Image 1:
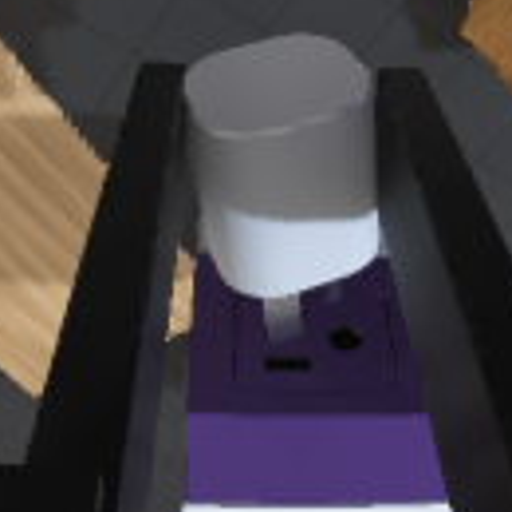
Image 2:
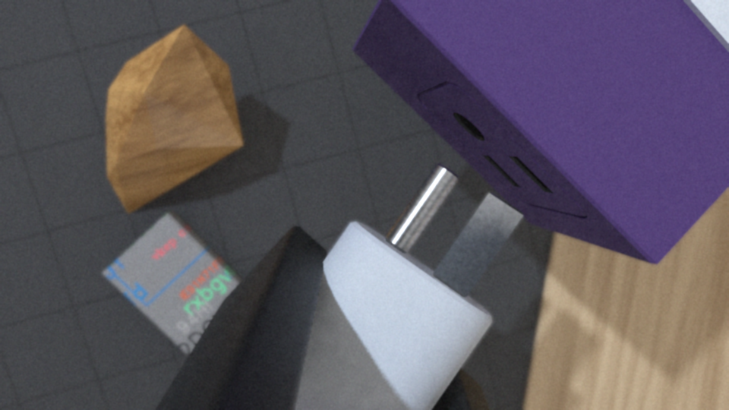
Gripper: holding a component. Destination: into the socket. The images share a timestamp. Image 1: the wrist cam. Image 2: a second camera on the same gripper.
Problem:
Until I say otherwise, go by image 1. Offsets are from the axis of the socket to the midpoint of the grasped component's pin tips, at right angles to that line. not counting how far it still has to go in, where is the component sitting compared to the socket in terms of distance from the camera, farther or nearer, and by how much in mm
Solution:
farther, 2 mm
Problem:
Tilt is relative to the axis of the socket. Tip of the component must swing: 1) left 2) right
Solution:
1
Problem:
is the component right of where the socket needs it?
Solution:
no
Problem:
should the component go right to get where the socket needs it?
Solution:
yes
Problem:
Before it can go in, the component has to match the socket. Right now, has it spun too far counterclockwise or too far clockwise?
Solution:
counterclockwise
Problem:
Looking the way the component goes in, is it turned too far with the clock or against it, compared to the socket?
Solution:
Against it
